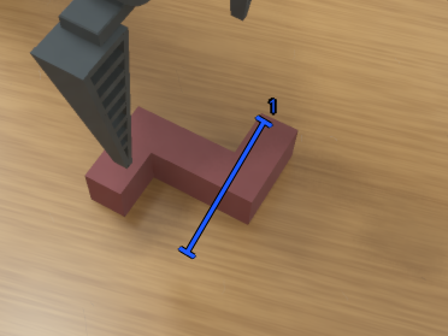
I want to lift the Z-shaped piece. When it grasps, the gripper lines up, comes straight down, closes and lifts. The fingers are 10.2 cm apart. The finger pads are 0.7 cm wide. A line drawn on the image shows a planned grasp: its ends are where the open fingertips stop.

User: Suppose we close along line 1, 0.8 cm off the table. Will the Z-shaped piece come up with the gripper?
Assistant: Yes.
